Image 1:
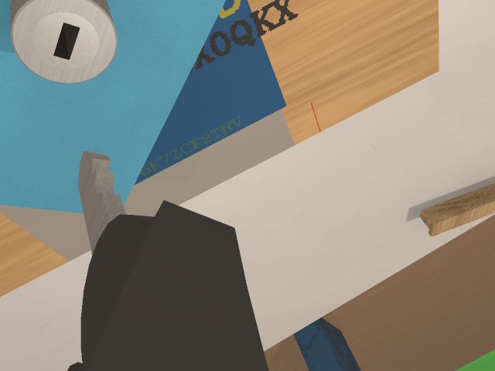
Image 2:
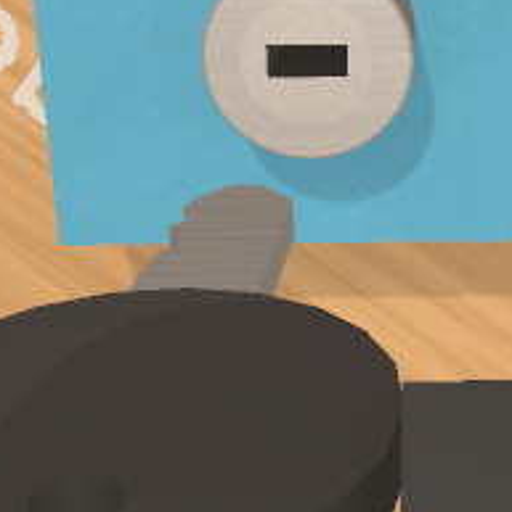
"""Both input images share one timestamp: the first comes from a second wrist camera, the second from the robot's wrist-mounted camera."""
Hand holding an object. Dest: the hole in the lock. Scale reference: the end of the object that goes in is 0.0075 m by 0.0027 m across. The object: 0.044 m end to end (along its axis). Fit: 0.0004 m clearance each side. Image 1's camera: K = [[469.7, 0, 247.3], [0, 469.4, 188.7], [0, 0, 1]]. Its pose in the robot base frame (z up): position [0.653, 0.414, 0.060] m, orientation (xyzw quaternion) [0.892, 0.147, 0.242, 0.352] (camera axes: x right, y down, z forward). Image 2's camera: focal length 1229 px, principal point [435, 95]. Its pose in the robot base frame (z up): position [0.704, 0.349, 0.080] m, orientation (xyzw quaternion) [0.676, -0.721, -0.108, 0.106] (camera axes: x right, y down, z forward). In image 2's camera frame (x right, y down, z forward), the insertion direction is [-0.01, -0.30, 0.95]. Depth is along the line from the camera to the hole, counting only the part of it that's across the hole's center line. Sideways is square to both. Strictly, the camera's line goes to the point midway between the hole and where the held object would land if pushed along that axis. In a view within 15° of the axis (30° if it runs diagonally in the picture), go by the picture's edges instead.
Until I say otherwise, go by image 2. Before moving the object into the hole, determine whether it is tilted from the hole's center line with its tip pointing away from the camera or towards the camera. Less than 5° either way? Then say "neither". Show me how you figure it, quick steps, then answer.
Tip at [246, 203]
30 mm back along its center line: [137, 426]
If it were straight, that would be at [159, 442]
The difference has a component of 8.6 px towards the camera
At about 18.06 px/mm, that's 8.6 / 18.06 = 0.5 mm
Its back end leans asin(0.5 / 30) = 1° that way, so its tip points away from the camera
Answer: neither
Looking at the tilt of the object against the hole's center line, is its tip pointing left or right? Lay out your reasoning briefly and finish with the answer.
Tip at [246, 203]
30 mm back along its center line: [137, 426]
If it were straight, that would be at [159, 442]
The difference has a component of 26.0 px left
At about 21.14 px/mm, that's 26.0 / 21.14 = 1.2 mm
Its back end leans asin(1.2 / 30) = 2° that way, so its tip points right
Answer: Right
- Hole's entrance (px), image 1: [66, 41]
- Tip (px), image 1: [90, 157]
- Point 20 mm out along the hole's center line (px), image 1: [75, 94]
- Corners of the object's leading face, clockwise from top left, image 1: [84, 151], [100, 153], [96, 163], [80, 161]
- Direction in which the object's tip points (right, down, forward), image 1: [-0.37, -0.68, 0.64]
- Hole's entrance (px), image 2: [307, 60]
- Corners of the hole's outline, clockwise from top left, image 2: [265, 45], [347, 44], [348, 76], [267, 77]
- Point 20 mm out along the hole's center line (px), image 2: [285, 124]
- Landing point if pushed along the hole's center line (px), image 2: [300, 56]
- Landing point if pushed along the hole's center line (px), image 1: [69, 39]
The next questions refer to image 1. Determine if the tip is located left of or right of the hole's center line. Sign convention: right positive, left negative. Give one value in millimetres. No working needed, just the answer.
0.7
